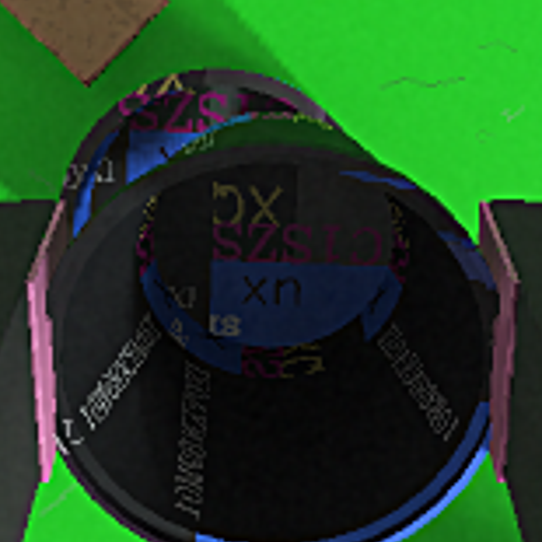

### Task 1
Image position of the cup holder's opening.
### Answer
(216, 229)
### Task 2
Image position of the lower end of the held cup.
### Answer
(272, 234)
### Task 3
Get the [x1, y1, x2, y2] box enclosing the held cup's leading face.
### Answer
[146, 112, 400, 350]
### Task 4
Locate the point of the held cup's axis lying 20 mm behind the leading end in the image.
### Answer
(272, 293)
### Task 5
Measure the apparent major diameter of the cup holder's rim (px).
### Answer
288
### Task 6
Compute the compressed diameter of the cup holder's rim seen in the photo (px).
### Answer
284
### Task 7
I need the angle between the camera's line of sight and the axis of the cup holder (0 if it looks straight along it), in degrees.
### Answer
7
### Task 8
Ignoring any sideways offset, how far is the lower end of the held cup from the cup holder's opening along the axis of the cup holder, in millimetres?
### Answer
Unclear from nearly end-on: probably 6 to 28 mm. A side view would settle it.
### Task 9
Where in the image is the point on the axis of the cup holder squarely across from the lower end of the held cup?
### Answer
(213, 236)
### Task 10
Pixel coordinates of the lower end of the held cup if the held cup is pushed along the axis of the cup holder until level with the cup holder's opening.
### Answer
(273, 227)
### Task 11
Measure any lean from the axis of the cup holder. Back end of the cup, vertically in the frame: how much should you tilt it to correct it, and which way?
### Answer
14°, up
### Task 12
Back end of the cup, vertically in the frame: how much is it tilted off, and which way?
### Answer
14°, down
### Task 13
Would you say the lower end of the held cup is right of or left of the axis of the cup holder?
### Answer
Right
